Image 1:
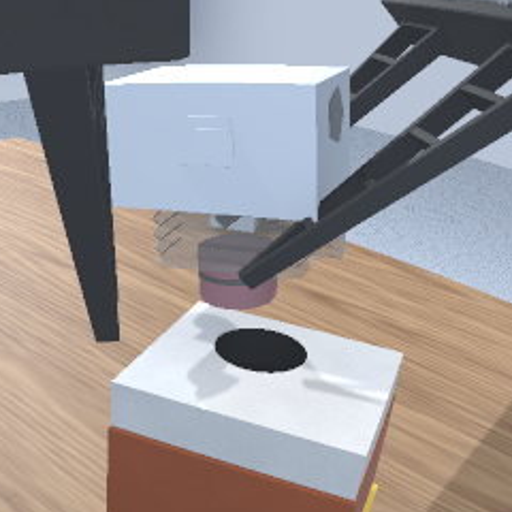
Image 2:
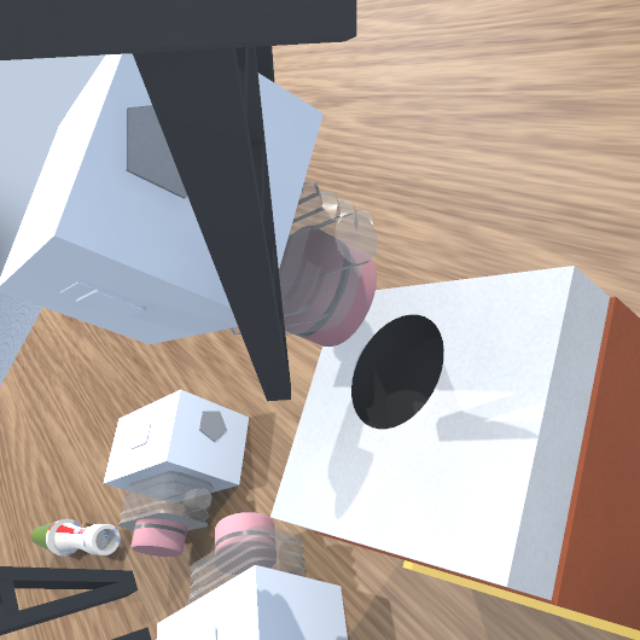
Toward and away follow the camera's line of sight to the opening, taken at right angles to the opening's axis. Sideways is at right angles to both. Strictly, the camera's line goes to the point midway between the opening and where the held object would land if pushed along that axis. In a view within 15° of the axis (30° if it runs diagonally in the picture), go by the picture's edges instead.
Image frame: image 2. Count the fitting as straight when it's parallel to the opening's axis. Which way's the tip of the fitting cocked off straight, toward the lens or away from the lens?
Toward
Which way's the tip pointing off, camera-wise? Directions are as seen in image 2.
Toward the camera.
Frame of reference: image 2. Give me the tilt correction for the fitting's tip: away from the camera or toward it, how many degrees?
Away from the camera, 5.3°
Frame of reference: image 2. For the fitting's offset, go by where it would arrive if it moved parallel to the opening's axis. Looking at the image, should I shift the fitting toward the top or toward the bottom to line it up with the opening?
Shift it toward the bottom of the image.
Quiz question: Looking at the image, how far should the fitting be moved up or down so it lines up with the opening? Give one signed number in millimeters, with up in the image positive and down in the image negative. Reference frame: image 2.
-7 mm
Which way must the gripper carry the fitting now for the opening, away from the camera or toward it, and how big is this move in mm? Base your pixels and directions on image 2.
Toward the camera, 15 mm.
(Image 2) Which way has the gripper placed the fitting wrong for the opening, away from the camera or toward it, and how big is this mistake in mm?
Away from the camera, 15 mm.
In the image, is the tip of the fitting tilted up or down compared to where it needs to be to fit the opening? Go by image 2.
up
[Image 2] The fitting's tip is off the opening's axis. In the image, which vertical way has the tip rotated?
Up
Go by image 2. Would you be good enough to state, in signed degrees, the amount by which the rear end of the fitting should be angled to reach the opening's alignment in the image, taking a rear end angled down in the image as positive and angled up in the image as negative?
-5.1°
